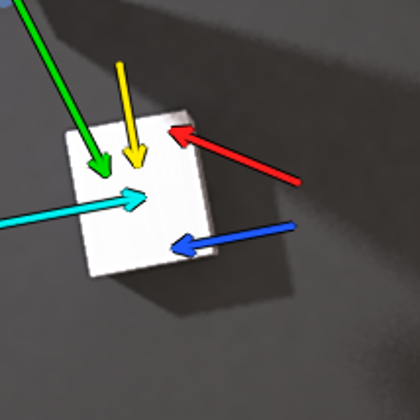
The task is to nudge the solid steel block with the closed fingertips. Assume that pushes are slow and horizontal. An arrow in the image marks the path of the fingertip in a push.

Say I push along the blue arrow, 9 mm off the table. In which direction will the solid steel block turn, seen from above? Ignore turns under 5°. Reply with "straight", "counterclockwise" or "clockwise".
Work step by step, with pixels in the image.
The push goes from (292, 225) to (175, 248).
In the image, it goes mostly left.
The center of mass is at (144, 195).
The push's line passes below the center of mass.
Pushing left, below the center of mass, turns it clockwise.
Answer: clockwise
